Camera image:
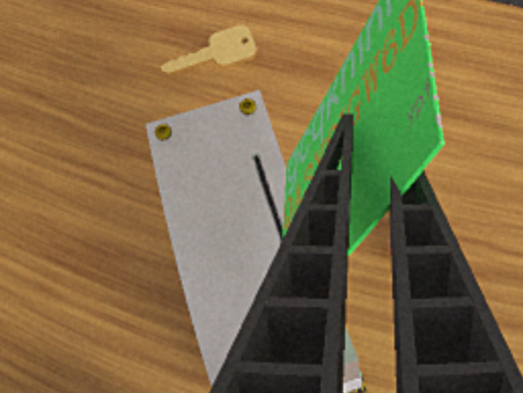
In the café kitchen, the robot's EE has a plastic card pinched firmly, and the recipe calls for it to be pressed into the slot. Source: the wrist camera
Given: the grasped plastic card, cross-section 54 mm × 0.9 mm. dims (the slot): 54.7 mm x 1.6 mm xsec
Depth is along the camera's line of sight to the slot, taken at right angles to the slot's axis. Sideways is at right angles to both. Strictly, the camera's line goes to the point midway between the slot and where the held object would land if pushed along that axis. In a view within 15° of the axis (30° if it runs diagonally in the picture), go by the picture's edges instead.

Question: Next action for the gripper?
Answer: Swing the plastic card's rear end 25.1° left, pivoting on its tip. Turn it 21.2° counterclockwise, as seen from its rear end. Move the plastic card 5 mm to the far side. Then push it straight in.
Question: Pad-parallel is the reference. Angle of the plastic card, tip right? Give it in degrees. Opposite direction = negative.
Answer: -23.5
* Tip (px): [283, 240]
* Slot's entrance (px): [281, 232]
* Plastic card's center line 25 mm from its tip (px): [313, 196]
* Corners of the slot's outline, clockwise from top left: [253, 158], [258, 156], [313, 314], [307, 315]
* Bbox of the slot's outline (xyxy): [253, 156, 313, 315]
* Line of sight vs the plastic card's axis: 32.3°
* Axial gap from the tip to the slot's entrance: 7 mm
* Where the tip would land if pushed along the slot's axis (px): [286, 248]
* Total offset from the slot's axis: 5 mm
